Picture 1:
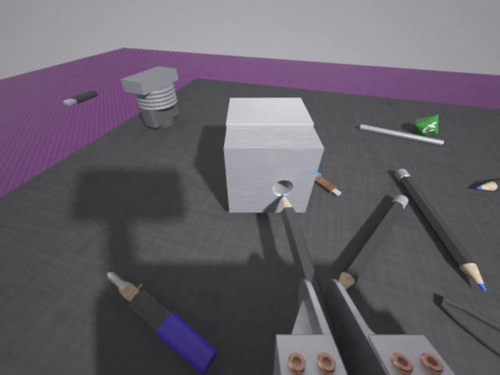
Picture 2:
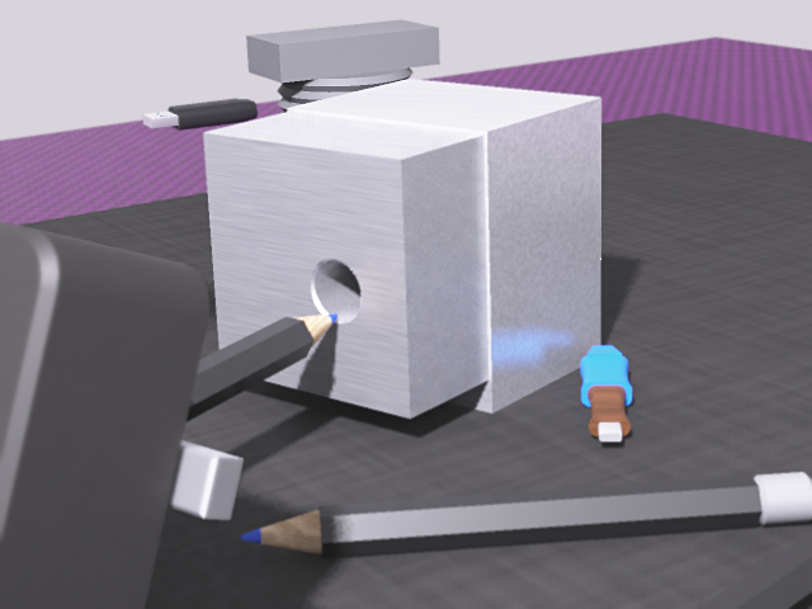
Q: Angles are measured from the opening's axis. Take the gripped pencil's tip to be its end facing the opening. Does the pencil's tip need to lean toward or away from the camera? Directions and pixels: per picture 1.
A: It needs to lean away from the camera.
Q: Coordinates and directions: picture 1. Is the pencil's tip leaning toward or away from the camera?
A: It's leaning toward the camera.
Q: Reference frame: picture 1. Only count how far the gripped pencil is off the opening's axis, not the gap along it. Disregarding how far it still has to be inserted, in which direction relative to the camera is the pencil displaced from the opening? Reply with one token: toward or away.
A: away
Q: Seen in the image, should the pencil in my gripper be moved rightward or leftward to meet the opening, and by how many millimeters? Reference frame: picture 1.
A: Rightward, 1.1 mm
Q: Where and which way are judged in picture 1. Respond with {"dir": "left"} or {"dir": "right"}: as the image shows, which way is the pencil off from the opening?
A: {"dir": "left"}
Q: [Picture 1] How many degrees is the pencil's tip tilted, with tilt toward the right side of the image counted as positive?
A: -5.2°
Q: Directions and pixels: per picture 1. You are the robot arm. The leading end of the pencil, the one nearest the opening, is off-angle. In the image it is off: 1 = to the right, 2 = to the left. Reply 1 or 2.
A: 2
